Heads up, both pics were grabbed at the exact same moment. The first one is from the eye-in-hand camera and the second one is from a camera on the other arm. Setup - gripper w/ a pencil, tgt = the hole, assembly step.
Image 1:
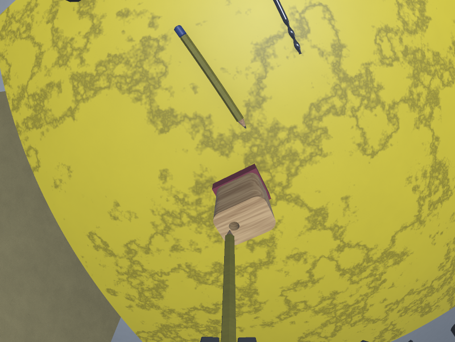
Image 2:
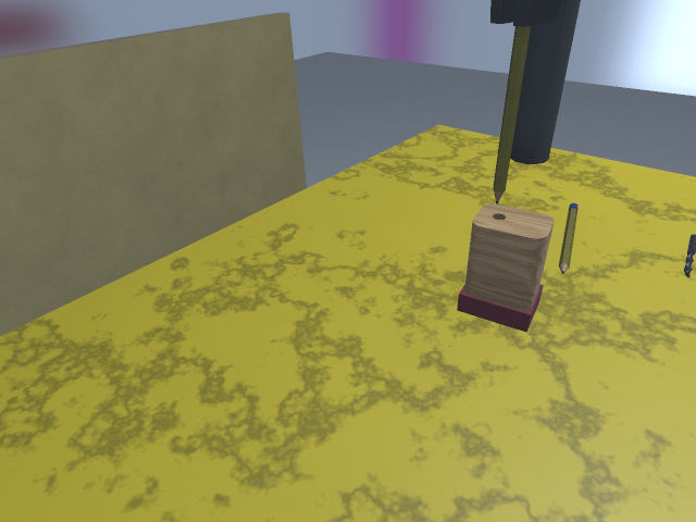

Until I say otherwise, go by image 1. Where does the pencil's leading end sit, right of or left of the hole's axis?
left
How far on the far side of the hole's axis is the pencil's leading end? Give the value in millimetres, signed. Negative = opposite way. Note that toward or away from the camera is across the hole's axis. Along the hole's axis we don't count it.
-1
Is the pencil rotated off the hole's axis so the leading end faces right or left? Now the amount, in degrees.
0 degrees
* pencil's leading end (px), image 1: [229, 230]
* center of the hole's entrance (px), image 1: [234, 226]
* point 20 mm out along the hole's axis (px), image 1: [234, 241]
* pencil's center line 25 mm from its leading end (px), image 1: [229, 251]
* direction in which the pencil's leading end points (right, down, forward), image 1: [0.01, -0.33, 0.94]
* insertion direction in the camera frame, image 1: [0.01, -0.33, 0.94]
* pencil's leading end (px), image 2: [496, 204]
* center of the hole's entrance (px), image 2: [499, 216]
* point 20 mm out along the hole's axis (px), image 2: [503, 185]
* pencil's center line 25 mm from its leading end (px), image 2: [502, 163]
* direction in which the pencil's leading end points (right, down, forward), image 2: [0.04, 0.83, 0.55]
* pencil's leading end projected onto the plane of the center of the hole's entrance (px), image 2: [495, 214]
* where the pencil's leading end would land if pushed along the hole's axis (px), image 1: [229, 225]
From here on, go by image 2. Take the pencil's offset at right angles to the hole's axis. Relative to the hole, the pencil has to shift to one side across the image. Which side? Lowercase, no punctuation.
right
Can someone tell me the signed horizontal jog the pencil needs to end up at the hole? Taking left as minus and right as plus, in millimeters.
+2 mm
